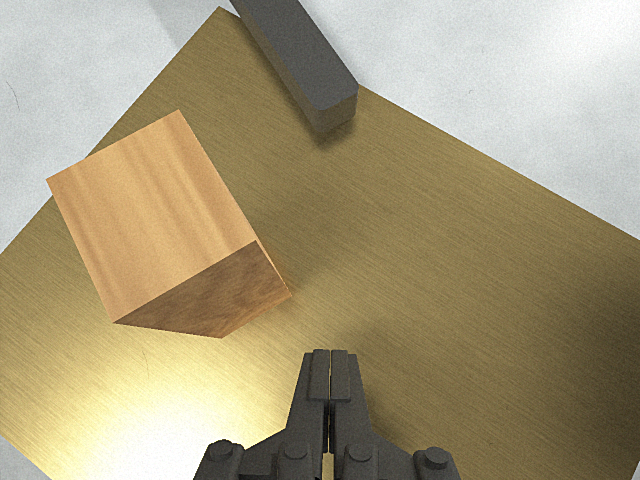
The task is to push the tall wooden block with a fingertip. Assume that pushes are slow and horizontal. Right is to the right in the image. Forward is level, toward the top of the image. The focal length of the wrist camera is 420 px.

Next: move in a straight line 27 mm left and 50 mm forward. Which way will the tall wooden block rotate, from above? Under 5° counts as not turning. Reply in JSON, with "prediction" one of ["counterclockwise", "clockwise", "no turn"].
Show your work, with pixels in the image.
The push goes from (329, 373) to (249, 220).
In the image, it goes mostly up.
The center of mass is at (205, 255). Projected to the push's height, it's at (212, 260).
The push's line passes right of the center of mass.
Pushing up, right of the center of mass, turns it counterclockwise.
Answer: {"prediction": "counterclockwise"}

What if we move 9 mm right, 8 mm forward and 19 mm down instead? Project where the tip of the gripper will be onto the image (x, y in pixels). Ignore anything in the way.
(356, 347)

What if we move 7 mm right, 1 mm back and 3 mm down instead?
(351, 375)

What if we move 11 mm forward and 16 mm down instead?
(329, 339)

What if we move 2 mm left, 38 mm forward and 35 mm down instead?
(323, 273)

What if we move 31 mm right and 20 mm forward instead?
(426, 308)

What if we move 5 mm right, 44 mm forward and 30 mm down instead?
(341, 257)

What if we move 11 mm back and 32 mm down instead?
(330, 399)
